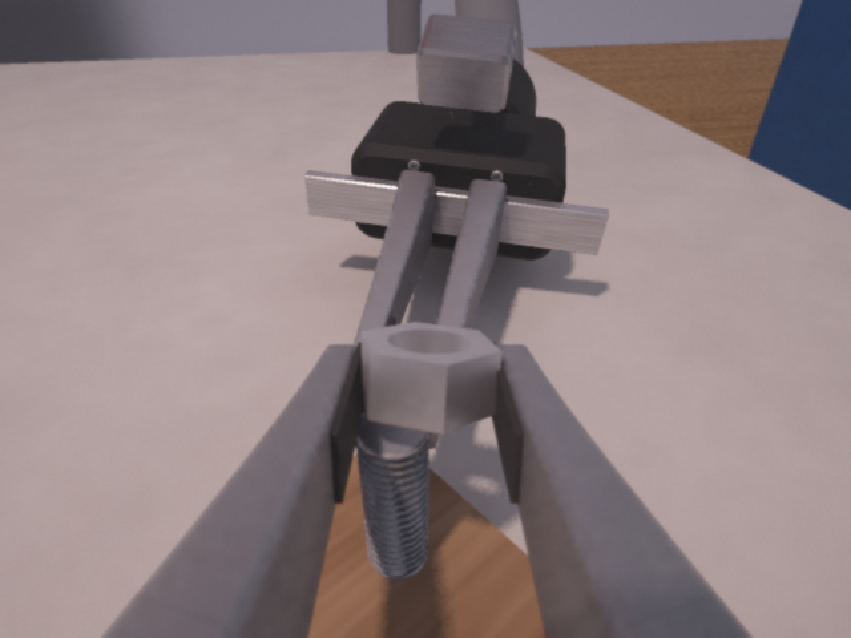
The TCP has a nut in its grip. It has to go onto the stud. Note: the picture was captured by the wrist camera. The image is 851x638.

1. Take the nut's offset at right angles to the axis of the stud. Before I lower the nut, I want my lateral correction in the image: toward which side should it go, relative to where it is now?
The left.
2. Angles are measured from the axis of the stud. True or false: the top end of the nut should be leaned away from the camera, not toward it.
False
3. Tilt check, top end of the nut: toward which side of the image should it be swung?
Left
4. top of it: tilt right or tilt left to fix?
left
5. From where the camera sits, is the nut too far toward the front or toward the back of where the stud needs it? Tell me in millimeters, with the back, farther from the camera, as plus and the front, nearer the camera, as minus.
+1.4 mm
